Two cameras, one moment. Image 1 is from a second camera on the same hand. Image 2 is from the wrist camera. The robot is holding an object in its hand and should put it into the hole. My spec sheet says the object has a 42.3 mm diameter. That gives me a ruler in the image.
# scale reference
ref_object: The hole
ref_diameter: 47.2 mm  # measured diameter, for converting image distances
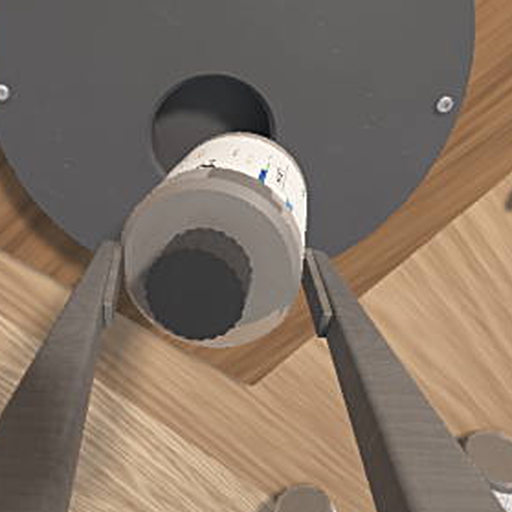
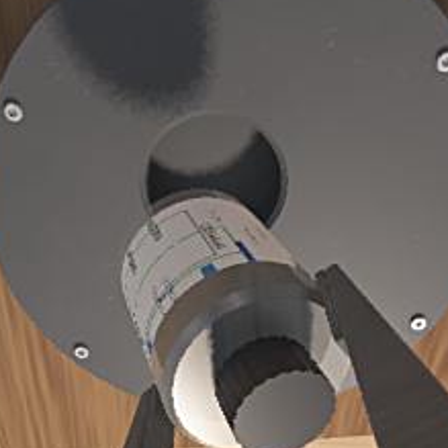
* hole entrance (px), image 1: (210, 139)
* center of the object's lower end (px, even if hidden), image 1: (239, 197)
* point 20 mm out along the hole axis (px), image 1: (212, 161)
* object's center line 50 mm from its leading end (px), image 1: (211, 258)
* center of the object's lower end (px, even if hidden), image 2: (191, 258)
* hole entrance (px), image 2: (213, 186)
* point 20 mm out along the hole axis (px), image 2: (213, 209)
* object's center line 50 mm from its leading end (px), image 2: (251, 358)
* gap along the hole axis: 45.2 mm
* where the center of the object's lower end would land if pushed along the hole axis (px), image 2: (195, 199)
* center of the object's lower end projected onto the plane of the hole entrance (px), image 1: (230, 142)
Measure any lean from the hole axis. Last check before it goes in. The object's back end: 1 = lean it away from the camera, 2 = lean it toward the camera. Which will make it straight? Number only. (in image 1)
1
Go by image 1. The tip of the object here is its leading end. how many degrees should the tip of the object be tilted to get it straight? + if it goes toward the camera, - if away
+13°
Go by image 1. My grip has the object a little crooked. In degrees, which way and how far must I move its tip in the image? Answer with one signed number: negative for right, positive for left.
11°
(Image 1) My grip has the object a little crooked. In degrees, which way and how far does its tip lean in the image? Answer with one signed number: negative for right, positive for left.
-11°
